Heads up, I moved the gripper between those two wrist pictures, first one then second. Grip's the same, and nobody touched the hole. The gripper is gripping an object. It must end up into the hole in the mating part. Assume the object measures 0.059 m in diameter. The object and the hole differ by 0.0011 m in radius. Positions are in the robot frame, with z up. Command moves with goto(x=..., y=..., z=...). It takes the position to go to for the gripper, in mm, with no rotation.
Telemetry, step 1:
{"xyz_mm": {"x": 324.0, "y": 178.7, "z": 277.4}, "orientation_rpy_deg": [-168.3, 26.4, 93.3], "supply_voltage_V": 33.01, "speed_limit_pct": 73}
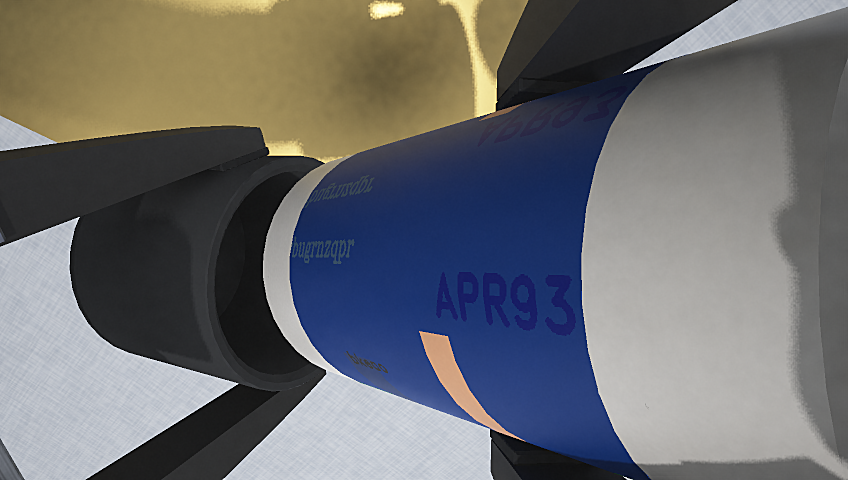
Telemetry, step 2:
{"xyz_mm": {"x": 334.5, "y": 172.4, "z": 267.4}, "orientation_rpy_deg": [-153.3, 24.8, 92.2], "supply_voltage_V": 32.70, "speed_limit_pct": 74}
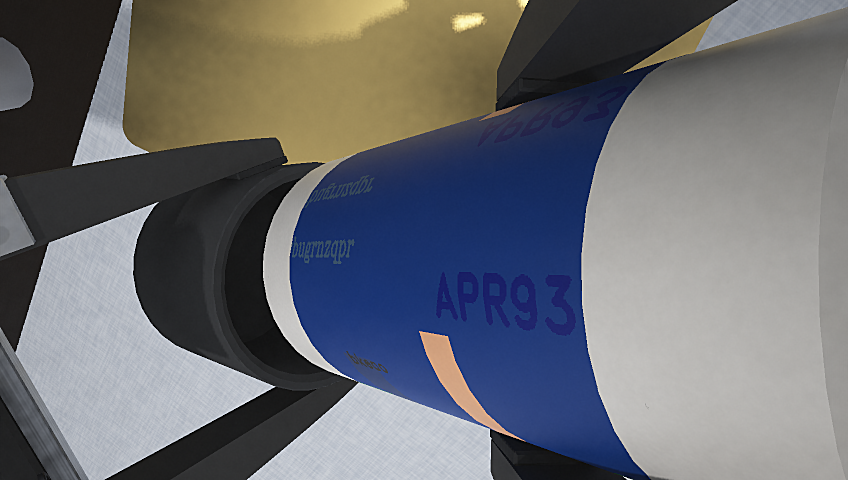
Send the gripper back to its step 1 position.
goto(x=324.0, y=178.7, z=277.4)
